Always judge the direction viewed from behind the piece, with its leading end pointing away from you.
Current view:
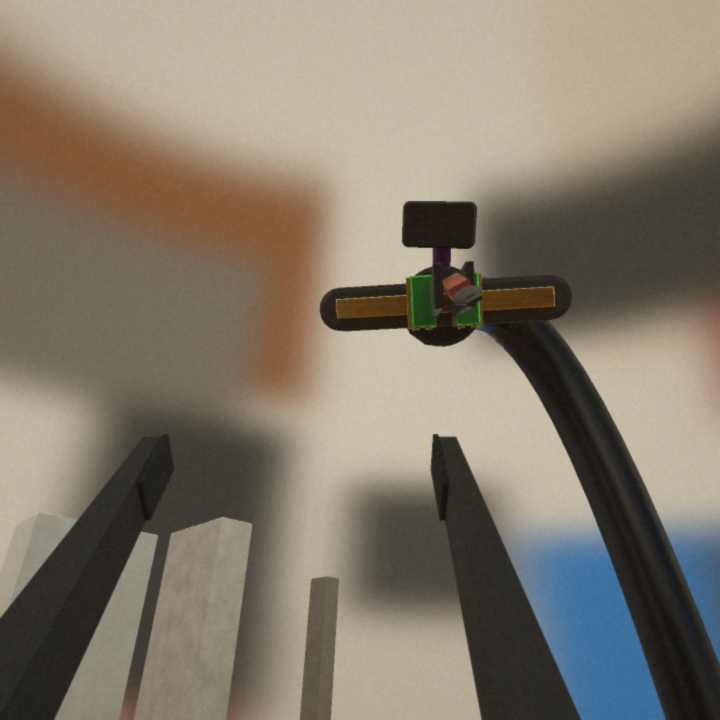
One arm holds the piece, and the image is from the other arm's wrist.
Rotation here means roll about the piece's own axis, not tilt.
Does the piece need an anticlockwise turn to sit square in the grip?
Yes
